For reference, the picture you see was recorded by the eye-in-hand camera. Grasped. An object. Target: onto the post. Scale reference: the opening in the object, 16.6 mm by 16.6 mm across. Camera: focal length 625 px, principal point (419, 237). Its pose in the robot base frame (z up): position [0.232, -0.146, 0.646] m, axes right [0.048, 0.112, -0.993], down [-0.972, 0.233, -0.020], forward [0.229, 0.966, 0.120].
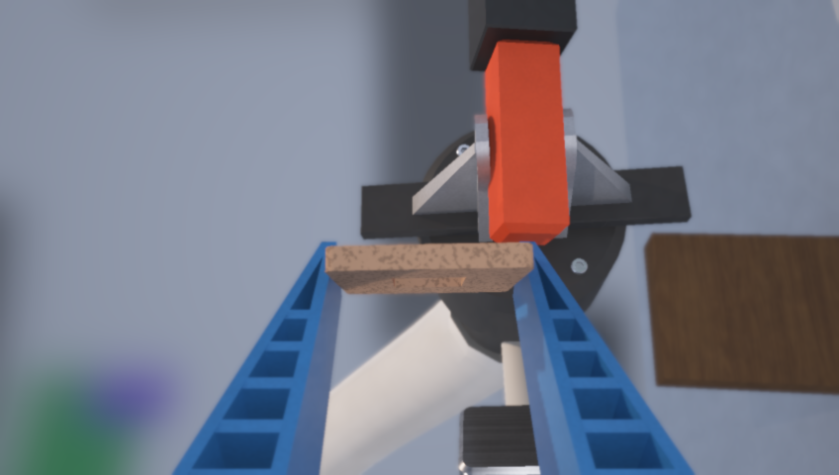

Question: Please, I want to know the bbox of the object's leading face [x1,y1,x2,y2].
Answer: [323, 241, 534, 275]

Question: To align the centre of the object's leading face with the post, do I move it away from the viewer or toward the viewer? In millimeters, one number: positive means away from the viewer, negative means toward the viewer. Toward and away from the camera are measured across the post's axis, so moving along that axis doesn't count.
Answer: 7.2

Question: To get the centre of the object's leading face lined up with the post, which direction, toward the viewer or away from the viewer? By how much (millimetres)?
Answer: Away, 7.2 mm

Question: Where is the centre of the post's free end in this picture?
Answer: (528, 239)

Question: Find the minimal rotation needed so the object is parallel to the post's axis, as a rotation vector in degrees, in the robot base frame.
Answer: [0, 1, 2]

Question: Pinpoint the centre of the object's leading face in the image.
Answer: (427, 261)

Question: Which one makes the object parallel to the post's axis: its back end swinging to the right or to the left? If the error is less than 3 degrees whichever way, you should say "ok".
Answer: ok

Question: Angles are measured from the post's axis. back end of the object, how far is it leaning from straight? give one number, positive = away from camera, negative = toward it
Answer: +2°

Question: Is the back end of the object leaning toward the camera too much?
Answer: No

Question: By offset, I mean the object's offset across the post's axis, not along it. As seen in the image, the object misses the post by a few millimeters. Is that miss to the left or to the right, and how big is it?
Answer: To the left, 24.5 mm

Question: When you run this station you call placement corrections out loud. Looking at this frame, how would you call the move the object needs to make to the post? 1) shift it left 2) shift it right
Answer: 2

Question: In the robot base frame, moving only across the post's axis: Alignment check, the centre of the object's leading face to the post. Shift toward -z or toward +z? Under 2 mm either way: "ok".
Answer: -z

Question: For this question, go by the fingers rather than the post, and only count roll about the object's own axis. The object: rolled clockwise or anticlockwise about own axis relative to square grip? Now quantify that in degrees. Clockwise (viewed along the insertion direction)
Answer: 0 degrees

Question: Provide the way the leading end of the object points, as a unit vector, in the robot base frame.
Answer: [1.00, -0.04, 0.06]

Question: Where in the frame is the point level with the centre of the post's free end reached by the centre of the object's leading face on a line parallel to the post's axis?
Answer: (427, 234)

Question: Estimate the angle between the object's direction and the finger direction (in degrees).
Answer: 42 degrees
